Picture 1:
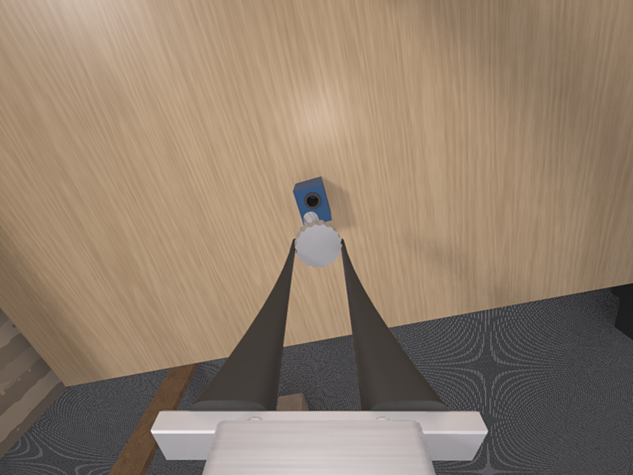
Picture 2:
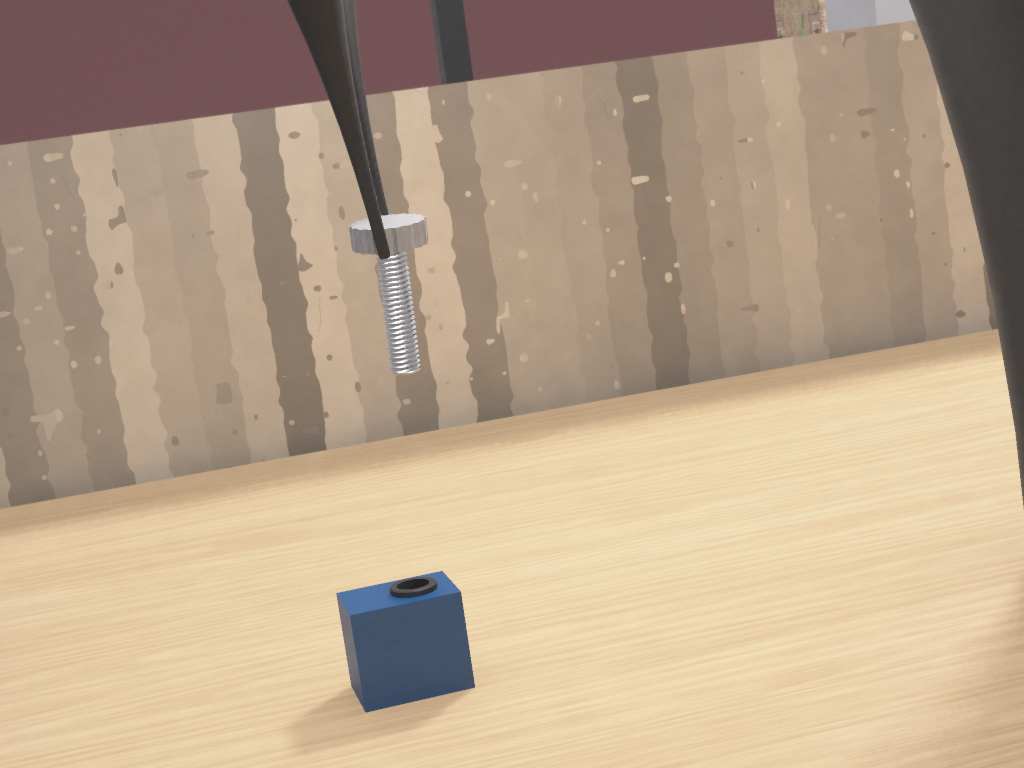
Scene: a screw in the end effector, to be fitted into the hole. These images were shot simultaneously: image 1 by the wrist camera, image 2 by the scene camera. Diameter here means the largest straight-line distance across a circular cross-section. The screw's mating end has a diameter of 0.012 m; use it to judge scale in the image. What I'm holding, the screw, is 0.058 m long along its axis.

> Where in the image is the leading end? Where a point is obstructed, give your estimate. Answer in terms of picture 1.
(310, 218)
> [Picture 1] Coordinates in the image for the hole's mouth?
(312, 201)
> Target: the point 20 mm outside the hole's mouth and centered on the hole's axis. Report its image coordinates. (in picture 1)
(312, 206)
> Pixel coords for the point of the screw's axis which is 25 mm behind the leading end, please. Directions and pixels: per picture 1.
(313, 228)
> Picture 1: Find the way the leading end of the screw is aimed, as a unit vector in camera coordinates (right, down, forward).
[-0.11, -0.36, 0.93]
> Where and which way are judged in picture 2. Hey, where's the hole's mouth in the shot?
(413, 584)
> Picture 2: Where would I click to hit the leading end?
(405, 370)
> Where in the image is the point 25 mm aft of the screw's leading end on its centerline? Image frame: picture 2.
(398, 307)
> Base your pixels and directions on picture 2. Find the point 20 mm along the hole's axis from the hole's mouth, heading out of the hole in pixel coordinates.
(405, 535)
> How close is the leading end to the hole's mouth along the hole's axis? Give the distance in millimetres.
84.4 mm
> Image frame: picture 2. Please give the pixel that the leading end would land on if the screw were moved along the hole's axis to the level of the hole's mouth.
(437, 580)
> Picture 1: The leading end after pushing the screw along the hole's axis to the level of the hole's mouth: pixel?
(312, 192)
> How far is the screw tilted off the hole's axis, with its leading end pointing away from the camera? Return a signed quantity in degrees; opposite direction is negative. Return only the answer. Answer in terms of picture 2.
6.5
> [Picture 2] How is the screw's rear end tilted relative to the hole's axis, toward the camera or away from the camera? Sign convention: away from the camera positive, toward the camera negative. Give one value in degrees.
-6.5
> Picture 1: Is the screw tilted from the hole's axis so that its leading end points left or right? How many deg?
left, 6.2 degrees
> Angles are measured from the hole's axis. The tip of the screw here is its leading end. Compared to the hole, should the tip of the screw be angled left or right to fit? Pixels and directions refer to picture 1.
Right.
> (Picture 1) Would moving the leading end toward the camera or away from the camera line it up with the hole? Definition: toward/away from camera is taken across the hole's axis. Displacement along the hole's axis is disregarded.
away
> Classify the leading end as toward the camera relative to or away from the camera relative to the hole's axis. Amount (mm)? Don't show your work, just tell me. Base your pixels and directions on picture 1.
toward, 9.6 mm
